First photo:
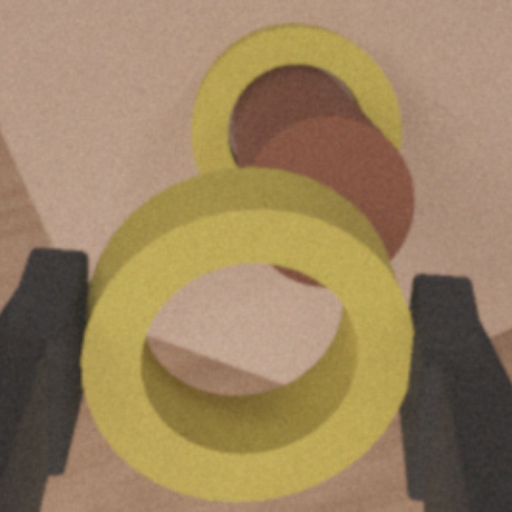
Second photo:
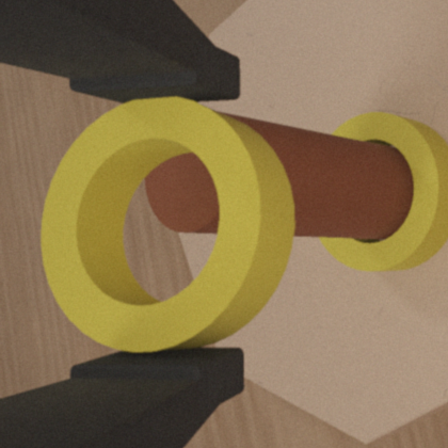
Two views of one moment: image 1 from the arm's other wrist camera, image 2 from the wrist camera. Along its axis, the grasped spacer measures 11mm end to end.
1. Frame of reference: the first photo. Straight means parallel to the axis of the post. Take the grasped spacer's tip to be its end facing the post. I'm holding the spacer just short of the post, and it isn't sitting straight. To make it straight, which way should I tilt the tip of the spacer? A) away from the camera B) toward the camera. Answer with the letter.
A

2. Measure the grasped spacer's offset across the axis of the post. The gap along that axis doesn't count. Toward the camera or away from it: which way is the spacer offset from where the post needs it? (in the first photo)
Away

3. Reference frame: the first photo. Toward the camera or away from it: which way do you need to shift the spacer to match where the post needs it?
Toward

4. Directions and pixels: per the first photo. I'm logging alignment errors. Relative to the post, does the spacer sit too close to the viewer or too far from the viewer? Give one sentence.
It sits too far from the viewer.

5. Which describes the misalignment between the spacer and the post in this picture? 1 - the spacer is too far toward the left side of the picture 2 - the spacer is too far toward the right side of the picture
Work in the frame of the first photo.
1

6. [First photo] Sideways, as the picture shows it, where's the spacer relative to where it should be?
Too far left

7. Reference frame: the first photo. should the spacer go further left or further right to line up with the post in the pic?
further right
